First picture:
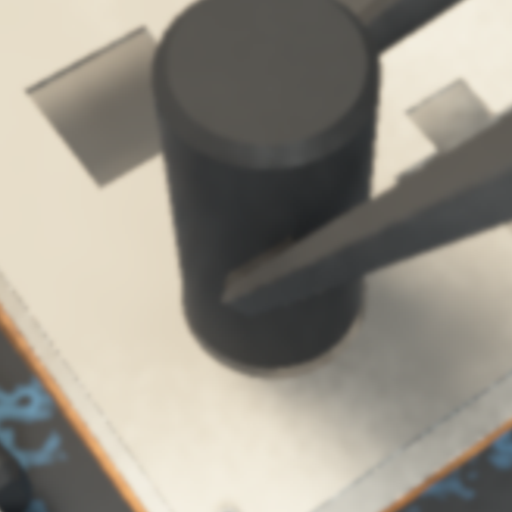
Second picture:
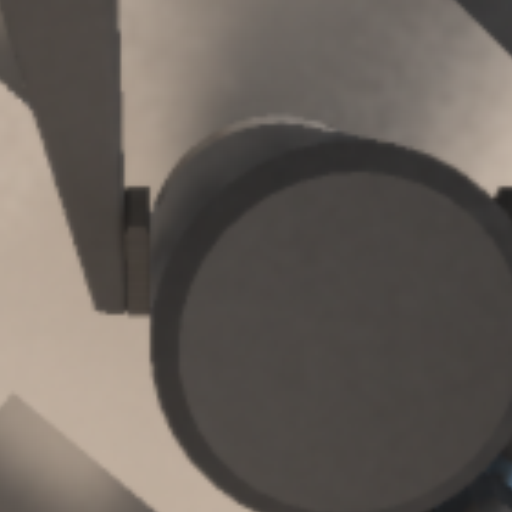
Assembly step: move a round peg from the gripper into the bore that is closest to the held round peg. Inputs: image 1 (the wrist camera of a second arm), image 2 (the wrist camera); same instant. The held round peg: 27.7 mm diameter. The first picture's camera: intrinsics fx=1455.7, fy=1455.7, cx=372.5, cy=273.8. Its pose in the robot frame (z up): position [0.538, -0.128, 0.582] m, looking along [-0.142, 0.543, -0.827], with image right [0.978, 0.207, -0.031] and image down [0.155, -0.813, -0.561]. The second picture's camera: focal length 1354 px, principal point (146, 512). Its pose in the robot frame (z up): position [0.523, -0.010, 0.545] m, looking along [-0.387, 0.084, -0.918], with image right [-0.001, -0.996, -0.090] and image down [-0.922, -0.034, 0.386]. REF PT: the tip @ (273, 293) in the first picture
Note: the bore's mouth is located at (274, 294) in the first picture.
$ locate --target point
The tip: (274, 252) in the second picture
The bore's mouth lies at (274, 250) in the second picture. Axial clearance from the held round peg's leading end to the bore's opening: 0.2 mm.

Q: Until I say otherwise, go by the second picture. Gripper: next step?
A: It's lined up and straight, so guide it straight in.
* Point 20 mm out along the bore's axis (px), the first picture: (273, 230)
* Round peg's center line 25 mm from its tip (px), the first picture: (271, 211)
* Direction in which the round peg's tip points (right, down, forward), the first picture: [-0.05, 0.47, 0.88]
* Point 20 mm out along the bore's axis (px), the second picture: (293, 271)
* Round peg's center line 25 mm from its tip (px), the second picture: (298, 282)
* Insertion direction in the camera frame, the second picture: [0.00, -0.29, 0.96]
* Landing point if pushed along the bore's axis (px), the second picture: (274, 252)
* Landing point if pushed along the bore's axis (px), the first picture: (273, 293)
